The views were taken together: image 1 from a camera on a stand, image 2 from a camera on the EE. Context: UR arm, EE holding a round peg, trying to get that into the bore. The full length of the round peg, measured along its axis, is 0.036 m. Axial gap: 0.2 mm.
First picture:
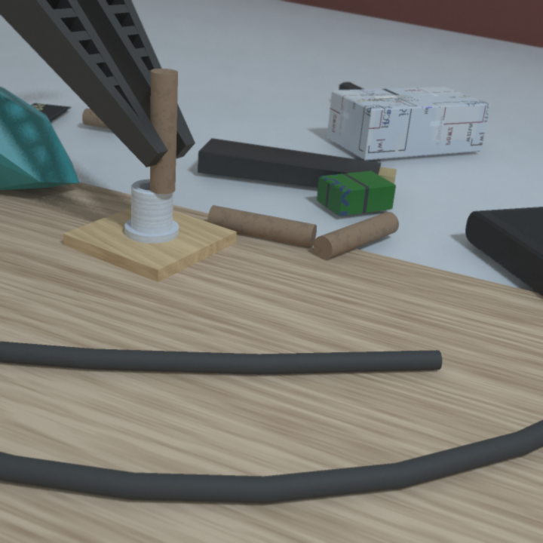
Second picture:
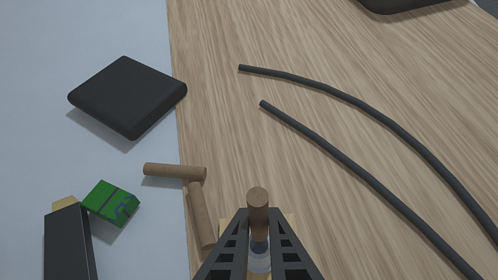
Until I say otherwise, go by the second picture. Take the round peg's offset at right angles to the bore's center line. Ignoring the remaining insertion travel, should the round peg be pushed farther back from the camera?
No.
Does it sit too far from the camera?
Yes.
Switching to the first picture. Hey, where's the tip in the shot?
[162, 189]
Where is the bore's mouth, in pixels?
[152, 185]
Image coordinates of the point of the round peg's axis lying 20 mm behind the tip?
[163, 125]
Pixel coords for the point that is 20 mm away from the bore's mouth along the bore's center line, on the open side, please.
[152, 122]
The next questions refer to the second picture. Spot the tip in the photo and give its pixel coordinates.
[259, 233]
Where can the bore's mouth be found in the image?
[258, 244]
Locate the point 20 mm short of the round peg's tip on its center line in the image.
[258, 215]
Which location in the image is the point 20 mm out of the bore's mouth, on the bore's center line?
[257, 227]
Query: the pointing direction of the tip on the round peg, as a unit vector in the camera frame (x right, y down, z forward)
[0.05, 0.61, 0.79]
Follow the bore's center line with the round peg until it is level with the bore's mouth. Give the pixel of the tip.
[259, 233]
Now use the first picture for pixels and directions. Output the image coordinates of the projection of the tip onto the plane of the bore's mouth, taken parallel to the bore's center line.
[162, 190]
